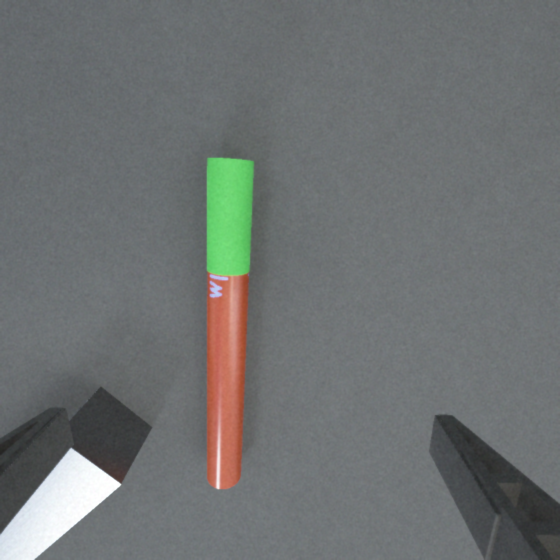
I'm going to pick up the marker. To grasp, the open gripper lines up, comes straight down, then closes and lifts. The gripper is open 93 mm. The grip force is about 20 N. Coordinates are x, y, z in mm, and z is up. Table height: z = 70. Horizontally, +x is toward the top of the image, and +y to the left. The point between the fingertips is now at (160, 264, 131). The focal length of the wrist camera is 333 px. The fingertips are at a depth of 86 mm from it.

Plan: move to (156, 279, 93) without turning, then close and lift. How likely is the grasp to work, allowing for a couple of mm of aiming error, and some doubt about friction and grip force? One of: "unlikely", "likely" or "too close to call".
unlikely
